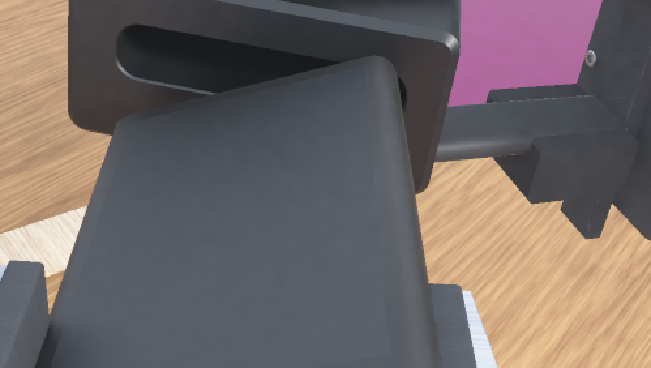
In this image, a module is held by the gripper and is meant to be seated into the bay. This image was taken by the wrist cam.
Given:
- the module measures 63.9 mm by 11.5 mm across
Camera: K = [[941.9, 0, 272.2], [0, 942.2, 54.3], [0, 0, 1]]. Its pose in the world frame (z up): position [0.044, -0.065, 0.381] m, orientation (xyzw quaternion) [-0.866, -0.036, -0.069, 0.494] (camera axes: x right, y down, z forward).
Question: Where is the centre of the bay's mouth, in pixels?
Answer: x=257, y=75
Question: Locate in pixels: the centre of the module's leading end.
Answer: x=253, y=104
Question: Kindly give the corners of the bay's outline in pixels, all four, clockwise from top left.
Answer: x=117, y=21, x=409, y=77, x=398, y=130, x=115, y=74
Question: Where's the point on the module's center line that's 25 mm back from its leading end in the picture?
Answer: x=246, y=171
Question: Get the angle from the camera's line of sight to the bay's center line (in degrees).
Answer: 31
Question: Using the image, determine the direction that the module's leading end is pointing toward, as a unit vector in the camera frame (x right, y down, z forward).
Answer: [0.04, -0.47, 0.88]
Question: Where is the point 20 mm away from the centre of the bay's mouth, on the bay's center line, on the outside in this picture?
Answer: x=238, y=122
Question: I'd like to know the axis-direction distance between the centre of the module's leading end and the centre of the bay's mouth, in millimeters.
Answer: 6.4
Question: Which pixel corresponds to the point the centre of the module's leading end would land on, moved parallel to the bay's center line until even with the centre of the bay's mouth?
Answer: x=259, y=90
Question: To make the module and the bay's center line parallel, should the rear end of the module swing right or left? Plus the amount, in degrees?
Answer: 8 deg left
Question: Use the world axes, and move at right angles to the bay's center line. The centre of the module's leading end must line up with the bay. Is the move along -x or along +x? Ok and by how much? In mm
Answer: 1.0 mm -x
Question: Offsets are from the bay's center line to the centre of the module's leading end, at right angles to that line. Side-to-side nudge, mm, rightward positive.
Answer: -1.6 mm
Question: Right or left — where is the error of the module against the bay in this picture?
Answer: Right
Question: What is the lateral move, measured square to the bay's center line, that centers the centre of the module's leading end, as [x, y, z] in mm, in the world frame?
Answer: [-1.0, 0.2, 3.7]
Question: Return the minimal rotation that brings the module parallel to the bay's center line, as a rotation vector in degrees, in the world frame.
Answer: [1, 0, -8]
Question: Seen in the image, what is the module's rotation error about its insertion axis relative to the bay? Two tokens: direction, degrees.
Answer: anticlockwise 23
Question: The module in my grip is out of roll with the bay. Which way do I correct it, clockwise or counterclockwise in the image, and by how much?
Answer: Clockwise, by 23°.
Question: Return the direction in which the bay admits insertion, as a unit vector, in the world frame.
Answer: [0.19, 0.98, -0.01]
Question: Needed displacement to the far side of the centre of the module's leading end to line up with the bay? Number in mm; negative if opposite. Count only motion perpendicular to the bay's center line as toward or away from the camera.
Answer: -3.4
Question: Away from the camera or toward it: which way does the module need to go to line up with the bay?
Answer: toward
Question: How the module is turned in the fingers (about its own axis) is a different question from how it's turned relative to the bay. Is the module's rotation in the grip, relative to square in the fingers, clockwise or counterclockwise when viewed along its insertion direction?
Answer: Counterclockwise
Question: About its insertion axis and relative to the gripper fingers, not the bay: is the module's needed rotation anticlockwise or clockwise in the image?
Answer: clockwise
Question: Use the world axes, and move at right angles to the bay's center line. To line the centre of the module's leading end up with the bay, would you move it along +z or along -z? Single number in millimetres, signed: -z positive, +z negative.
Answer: -3.7
